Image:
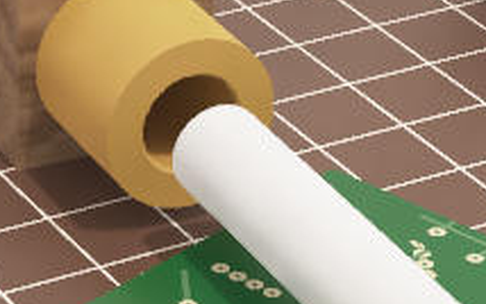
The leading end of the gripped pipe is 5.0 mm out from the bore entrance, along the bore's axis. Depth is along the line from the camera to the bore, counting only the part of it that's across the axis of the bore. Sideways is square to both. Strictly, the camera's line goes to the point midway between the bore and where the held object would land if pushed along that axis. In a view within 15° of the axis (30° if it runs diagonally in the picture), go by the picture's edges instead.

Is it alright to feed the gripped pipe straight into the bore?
Yes. It's lined up and straight, so slide it straight in.
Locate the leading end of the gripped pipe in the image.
(216, 149)
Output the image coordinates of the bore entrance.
(191, 124)
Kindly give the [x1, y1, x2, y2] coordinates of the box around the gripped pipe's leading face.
[172, 104, 260, 194]
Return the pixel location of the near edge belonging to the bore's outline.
(161, 95)
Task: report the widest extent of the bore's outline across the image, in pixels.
105
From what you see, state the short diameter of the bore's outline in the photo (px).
81
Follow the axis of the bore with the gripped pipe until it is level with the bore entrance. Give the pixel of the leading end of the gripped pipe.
(192, 126)
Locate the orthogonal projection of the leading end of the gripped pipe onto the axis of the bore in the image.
(216, 147)
